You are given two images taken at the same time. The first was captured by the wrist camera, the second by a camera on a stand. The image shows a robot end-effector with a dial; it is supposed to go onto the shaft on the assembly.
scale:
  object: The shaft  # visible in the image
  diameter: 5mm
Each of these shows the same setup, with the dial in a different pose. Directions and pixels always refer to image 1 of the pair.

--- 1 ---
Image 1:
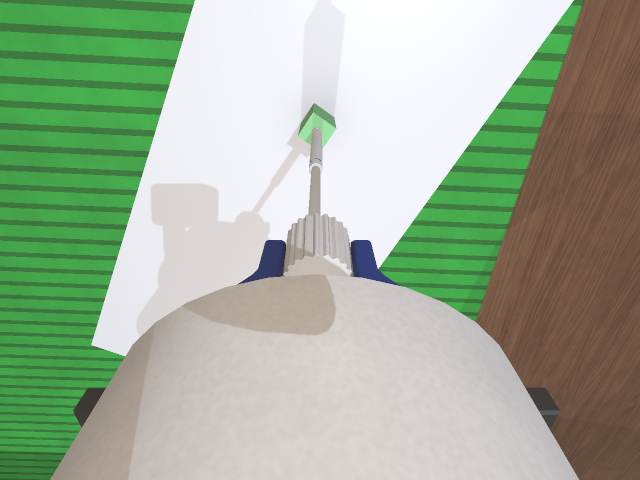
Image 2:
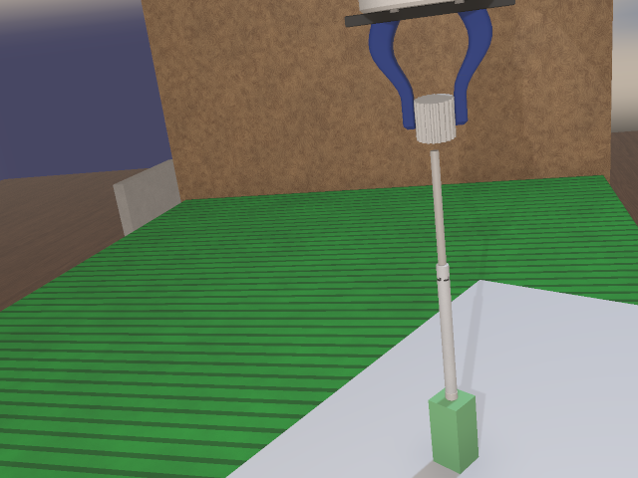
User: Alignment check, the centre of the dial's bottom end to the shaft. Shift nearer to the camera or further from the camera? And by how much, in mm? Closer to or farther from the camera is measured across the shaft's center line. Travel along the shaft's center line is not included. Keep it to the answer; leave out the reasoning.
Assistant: 0.5 mm nearer

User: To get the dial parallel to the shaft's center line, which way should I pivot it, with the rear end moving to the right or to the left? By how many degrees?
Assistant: 1° left

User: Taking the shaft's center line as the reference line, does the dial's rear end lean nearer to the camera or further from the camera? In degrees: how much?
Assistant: 8° further

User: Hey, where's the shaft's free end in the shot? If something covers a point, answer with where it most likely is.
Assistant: (313, 228)

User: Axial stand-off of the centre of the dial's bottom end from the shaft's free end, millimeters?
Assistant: 7.6 mm

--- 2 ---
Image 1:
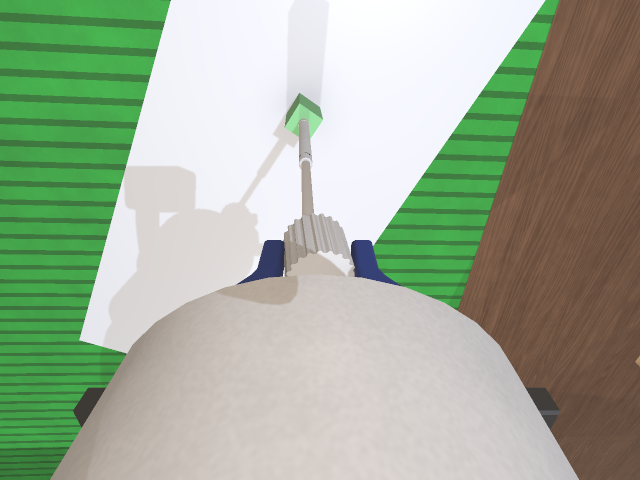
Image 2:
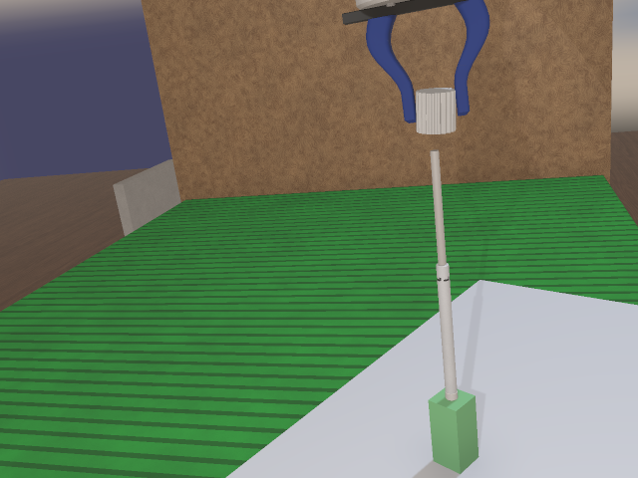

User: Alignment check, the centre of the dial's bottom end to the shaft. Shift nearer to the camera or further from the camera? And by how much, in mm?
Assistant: 0.5 mm further

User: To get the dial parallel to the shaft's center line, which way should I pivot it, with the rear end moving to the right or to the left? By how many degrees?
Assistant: 4° left

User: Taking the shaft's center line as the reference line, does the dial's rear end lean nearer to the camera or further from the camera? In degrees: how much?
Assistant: 3° further

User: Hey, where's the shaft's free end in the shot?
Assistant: (308, 226)

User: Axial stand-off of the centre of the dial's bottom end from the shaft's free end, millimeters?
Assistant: 11.6 mm

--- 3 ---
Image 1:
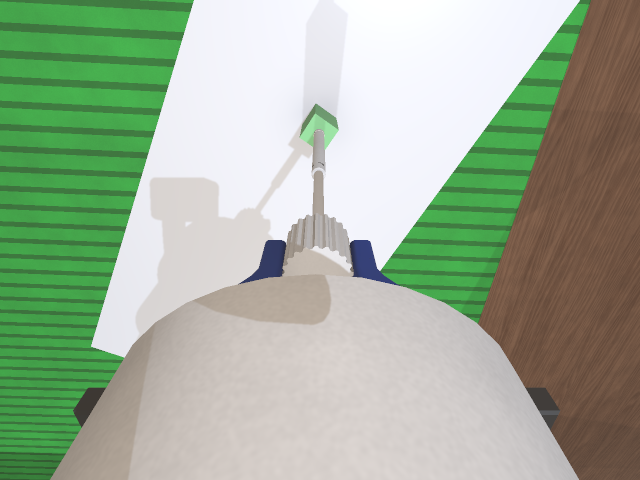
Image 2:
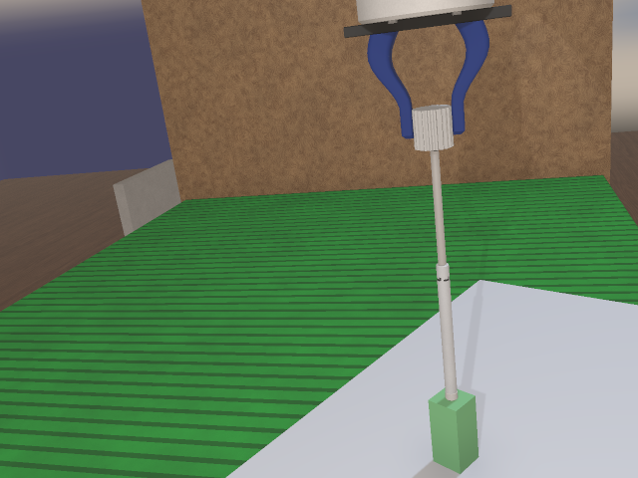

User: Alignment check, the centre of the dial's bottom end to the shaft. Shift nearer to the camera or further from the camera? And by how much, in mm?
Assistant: 0.0 mm

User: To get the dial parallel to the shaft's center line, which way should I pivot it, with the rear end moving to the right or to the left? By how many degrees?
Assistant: 0°

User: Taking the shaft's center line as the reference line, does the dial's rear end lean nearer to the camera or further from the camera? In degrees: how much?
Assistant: 0°

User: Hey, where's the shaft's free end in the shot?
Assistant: (318, 238)

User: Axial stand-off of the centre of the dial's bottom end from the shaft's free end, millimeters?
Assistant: 2.1 mm

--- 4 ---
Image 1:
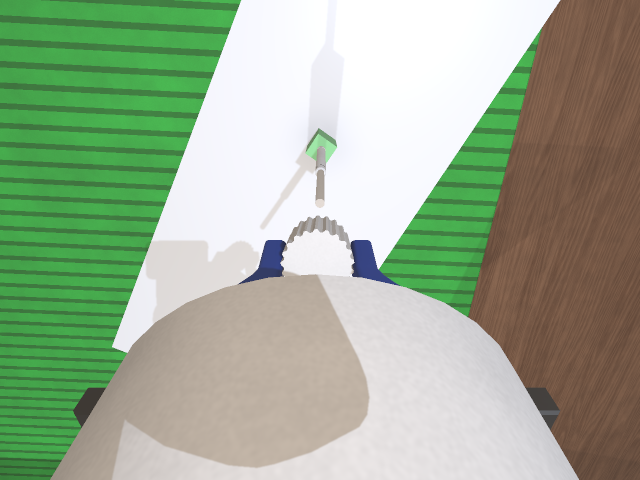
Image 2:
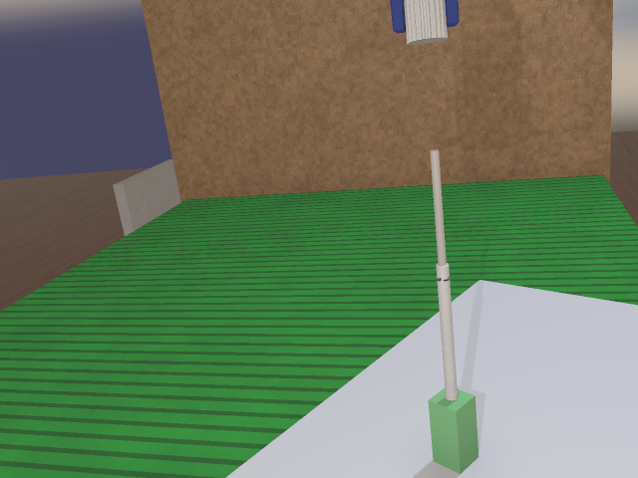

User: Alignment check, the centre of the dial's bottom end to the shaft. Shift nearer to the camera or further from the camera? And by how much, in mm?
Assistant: 3.2 mm further

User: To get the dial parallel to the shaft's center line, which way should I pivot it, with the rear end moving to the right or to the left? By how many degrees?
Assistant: 1° right

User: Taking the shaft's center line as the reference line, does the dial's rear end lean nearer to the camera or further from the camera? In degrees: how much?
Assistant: 9° nearer

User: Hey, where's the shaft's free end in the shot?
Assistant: (319, 203)

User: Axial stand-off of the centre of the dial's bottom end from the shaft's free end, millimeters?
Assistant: 61.3 mm

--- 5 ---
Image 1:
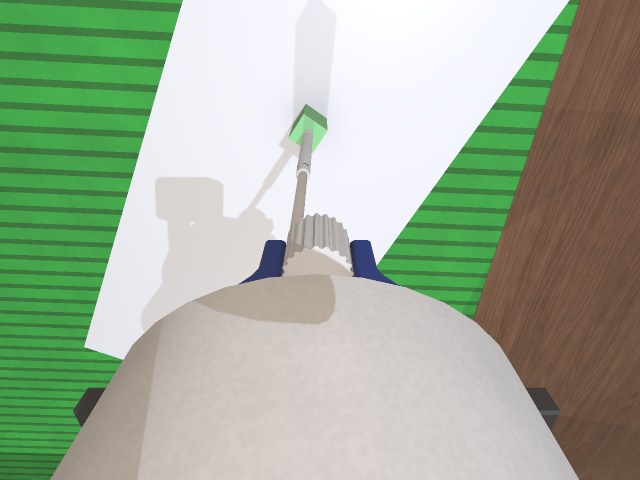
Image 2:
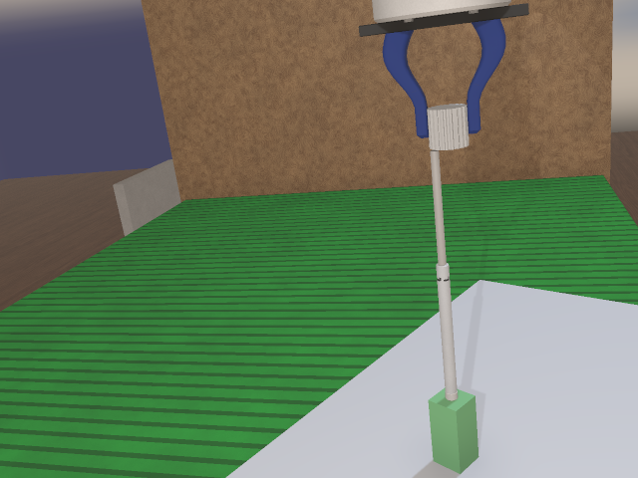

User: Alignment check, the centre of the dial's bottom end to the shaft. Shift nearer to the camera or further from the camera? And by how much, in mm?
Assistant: 1.0 mm further

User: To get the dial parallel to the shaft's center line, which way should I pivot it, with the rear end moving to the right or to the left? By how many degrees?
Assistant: 0°

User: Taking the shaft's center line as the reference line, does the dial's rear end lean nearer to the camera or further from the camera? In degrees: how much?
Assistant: 0°

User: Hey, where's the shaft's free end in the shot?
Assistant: (294, 239)

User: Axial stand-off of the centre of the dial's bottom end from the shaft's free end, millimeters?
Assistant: 1.7 mm
